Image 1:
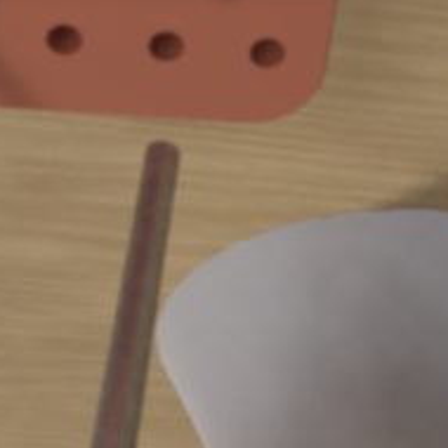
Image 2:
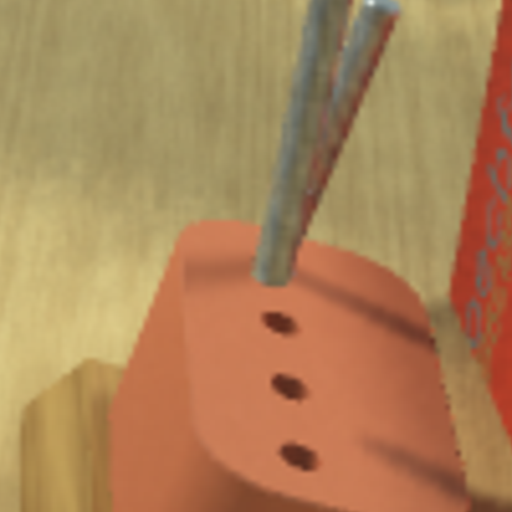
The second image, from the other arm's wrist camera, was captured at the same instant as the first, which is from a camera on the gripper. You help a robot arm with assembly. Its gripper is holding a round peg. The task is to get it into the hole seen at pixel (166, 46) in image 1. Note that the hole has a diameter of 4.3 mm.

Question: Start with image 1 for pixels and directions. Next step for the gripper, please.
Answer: Swing the round peg's rear end 5 degrees right and 9 degrees towards the camera, pivoting on its tip. Shift the round peg 6.3 mm towards the camera. Then slide it straight in.
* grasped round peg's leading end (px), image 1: [163, 150]
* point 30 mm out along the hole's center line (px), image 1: [157, 224]
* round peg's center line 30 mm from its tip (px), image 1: [121, 401]
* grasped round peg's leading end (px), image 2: [271, 280]
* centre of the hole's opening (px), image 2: [290, 387]
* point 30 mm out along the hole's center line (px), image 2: [400, 136]
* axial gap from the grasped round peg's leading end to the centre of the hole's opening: 11.5 mm
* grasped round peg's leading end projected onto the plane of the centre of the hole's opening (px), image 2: [231, 373]
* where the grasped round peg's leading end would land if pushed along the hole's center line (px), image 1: [166, 89]
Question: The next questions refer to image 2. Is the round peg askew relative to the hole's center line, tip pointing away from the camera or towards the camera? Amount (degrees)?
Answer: towards, 2 degrees
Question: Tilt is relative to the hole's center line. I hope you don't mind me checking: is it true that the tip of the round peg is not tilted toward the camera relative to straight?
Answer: No
